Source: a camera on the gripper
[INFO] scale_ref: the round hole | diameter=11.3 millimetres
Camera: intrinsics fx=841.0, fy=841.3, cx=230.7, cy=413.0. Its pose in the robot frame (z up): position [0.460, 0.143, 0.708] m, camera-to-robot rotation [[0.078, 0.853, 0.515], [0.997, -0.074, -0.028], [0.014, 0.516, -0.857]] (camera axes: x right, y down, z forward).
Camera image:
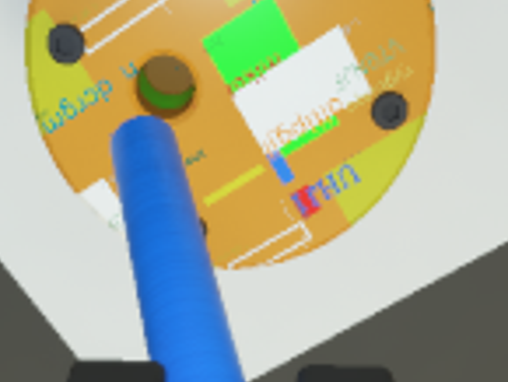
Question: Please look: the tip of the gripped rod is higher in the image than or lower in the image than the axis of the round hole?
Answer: Lower

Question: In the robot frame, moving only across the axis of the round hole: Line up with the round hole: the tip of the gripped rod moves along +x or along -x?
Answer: -x

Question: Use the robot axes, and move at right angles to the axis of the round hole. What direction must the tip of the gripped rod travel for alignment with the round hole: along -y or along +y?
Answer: +y

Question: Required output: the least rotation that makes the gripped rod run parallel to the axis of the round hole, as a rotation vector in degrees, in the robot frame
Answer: [9, -18, 0]

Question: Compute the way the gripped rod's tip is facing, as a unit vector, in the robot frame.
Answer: [-0.31, -0.15, -0.94]

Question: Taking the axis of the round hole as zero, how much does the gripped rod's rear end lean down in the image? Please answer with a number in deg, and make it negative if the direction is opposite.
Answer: 17

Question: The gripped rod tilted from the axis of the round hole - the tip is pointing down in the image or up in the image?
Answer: Up
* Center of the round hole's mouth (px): (164, 88)
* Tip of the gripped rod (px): (144, 146)
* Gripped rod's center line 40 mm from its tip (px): (185, 325)
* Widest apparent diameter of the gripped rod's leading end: 67 px
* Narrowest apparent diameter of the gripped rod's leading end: 60 px
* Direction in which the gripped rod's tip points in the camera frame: [-0.19, -0.74, 0.65]
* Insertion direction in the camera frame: [-0.01, -0.52, 0.86]
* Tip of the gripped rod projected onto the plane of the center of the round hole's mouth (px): (157, 101)
